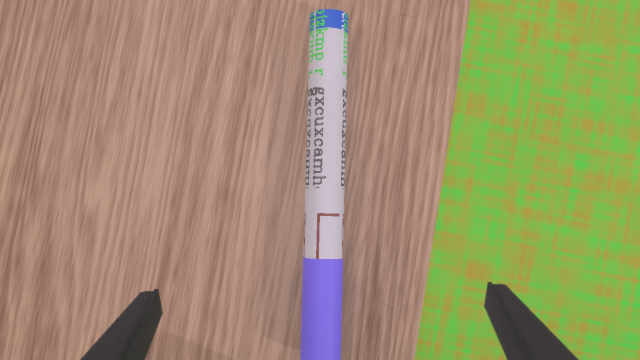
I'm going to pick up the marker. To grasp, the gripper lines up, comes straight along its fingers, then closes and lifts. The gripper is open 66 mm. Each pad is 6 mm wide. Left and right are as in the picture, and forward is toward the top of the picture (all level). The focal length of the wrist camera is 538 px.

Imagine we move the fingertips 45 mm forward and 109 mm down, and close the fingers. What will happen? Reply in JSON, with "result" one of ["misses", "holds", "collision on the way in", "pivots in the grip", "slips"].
{"result": "holds"}
